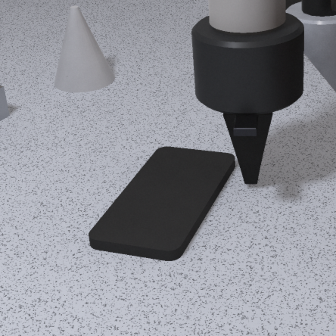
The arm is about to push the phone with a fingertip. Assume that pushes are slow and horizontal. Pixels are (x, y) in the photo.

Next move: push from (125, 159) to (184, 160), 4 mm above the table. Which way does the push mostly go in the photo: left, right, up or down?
right

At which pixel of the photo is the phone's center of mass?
(167, 197)

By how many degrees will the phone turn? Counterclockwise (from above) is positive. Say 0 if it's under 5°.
-20
